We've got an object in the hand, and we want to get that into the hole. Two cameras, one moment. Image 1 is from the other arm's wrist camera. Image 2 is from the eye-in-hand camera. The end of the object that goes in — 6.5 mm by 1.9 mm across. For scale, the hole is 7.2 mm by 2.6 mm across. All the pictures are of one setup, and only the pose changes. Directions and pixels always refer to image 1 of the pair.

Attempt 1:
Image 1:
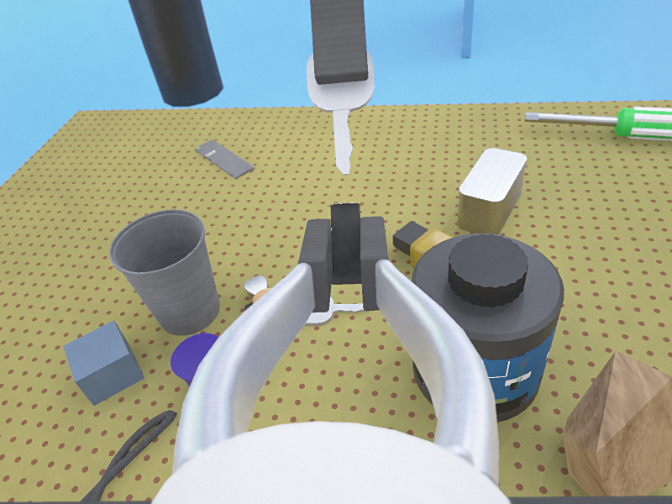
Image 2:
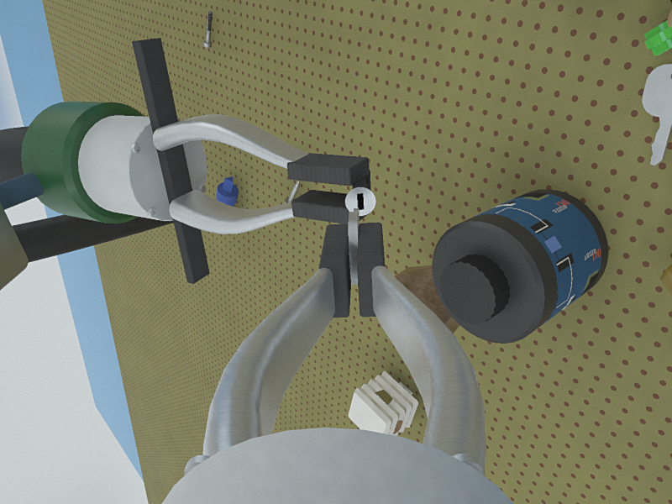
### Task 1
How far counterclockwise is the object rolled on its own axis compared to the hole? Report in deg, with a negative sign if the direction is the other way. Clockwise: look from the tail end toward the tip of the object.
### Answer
0
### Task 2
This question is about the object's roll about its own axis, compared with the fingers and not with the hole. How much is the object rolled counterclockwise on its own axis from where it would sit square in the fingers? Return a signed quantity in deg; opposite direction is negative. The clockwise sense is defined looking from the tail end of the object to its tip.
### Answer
0
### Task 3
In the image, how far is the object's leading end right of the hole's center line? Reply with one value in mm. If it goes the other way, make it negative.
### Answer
0.8
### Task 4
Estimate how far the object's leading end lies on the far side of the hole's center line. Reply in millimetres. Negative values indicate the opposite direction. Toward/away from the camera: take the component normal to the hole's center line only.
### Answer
-1.4
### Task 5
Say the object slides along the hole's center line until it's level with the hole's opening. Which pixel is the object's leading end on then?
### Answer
(347, 204)
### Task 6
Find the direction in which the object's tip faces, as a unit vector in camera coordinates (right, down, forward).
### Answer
[0.06, 1.00, -0.03]

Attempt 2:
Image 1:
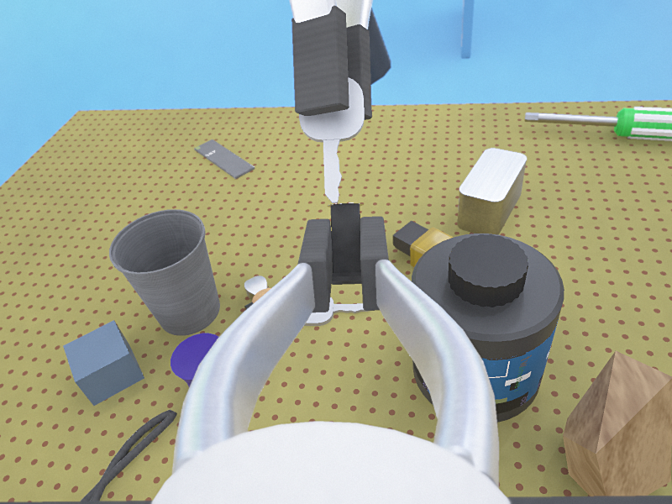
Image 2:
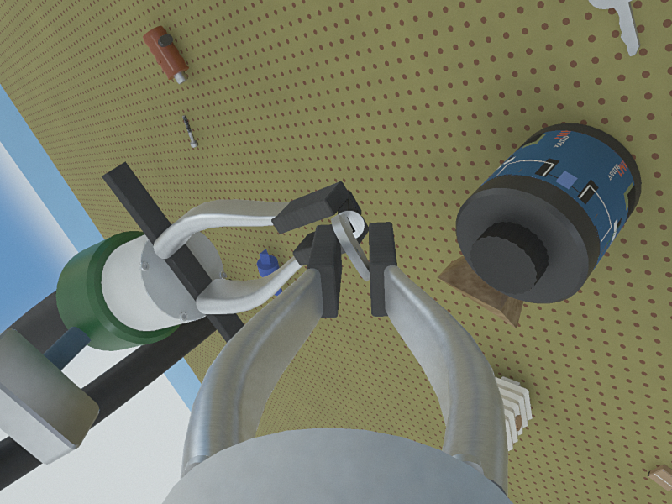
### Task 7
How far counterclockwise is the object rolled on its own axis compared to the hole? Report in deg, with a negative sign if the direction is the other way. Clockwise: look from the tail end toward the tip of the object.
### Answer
2
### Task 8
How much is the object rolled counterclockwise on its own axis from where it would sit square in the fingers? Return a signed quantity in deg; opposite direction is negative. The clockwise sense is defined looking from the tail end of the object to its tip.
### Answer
27
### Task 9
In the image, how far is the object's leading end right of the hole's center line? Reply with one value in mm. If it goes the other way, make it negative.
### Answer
-3.5
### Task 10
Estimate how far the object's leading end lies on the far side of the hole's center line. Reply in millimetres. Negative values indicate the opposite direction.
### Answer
0.5
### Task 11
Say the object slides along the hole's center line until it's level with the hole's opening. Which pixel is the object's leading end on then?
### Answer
(335, 206)
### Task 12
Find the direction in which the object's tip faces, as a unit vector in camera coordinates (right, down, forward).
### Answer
[0.04, 0.99, -0.11]

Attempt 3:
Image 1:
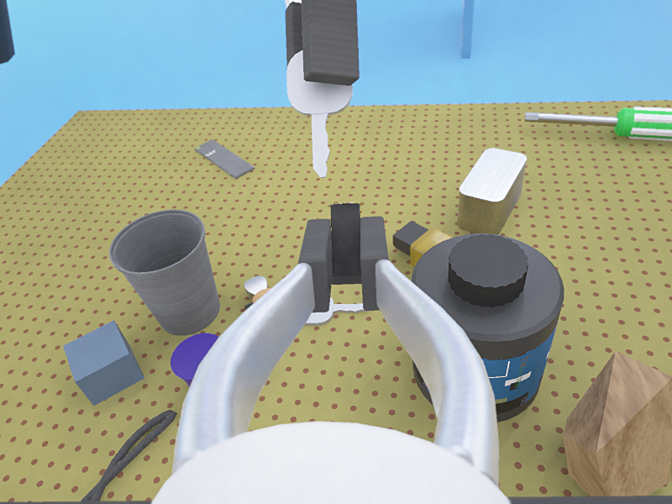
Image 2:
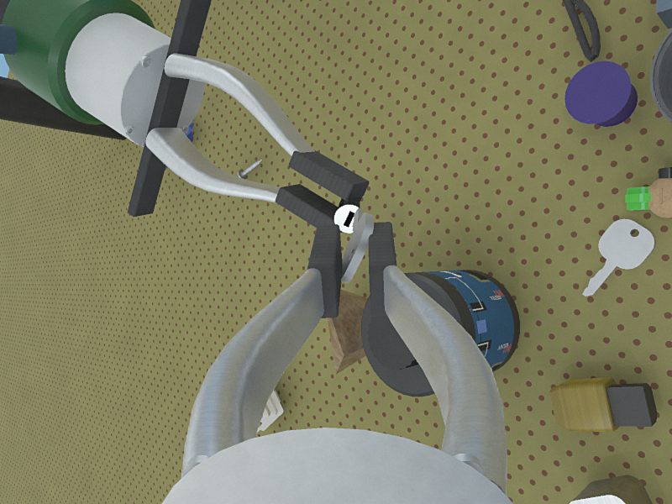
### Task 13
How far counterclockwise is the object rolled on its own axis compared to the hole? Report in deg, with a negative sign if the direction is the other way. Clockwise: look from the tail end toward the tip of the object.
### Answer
0
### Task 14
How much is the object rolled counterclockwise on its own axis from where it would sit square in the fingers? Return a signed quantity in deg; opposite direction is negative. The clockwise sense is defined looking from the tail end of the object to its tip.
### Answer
-27
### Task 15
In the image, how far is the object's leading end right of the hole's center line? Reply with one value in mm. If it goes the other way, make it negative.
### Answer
-7.2
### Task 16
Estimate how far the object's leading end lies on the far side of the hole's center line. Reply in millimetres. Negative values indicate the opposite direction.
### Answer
1.2
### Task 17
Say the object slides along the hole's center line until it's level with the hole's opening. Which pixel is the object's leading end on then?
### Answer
(324, 206)
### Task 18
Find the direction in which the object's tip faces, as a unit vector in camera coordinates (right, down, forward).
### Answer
[0.04, 1.00, -0.03]

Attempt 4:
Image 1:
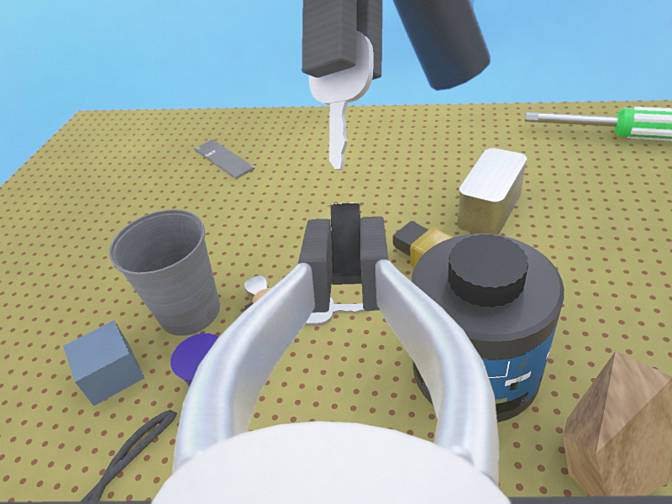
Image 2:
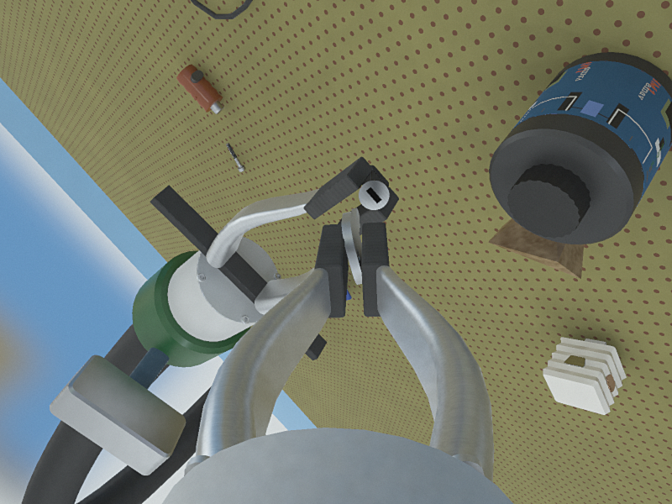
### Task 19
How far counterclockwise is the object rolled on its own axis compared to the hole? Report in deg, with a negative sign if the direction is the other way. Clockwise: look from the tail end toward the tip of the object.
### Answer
-27
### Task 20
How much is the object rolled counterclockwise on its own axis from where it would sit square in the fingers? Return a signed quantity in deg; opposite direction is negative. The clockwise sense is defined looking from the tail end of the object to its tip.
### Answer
11
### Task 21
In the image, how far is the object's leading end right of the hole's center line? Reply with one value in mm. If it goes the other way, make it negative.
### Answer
-1.6
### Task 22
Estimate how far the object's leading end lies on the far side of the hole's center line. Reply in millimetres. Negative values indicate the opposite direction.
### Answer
-7.8
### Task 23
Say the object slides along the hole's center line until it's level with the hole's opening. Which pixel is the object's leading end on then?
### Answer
(340, 202)
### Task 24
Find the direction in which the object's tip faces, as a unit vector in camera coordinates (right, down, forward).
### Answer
[-0.01, 1.00, -0.01]

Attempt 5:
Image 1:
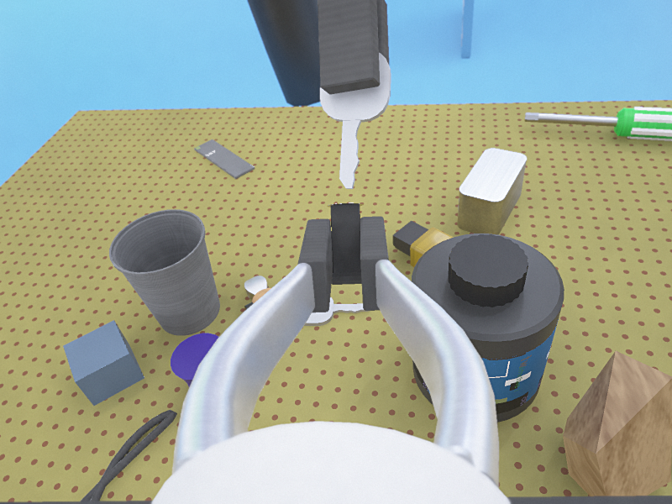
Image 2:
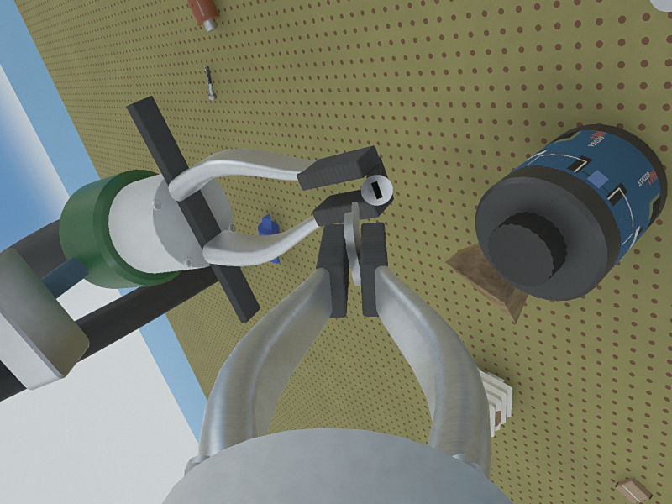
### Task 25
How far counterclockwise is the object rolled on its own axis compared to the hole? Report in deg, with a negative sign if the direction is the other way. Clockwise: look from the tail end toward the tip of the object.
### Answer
-9
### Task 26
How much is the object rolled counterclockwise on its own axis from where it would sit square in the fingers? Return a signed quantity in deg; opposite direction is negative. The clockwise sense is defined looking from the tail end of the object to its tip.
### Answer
8
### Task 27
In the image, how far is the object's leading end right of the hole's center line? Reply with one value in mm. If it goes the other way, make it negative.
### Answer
1.6
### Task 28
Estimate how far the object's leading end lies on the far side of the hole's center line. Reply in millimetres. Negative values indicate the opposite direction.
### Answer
-9.5
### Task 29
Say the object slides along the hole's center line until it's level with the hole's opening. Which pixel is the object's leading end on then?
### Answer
(349, 201)
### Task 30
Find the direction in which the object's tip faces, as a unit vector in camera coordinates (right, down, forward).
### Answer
[-0.06, 1.00, 0.01]

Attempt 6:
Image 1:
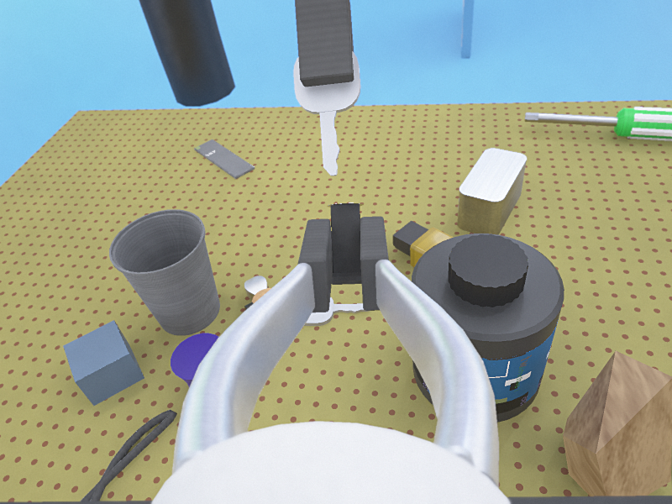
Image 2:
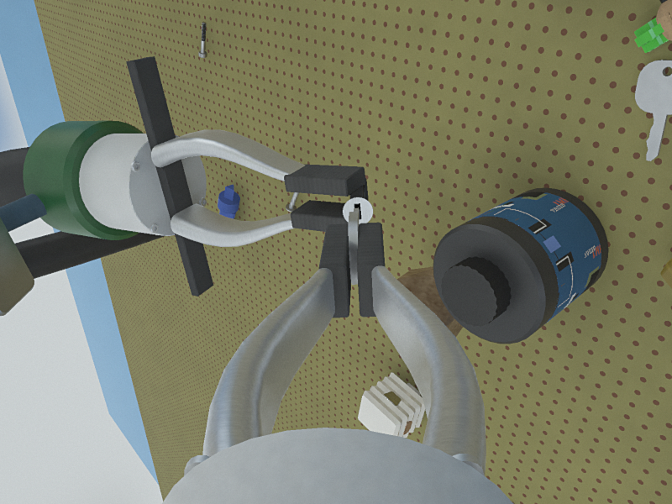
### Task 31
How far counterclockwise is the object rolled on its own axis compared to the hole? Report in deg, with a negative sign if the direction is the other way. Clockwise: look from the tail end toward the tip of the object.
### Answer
-2
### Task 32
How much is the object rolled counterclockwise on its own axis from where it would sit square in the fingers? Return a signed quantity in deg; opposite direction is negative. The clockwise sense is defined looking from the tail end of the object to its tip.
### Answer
0
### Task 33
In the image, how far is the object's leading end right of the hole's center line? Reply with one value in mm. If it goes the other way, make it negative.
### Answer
-3.6
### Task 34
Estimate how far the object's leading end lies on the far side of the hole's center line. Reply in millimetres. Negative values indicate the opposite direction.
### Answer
0.2
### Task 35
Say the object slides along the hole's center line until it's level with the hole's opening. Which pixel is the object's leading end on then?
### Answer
(334, 206)
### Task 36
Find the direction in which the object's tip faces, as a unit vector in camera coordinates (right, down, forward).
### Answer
[0.07, 1.00, -0.03]
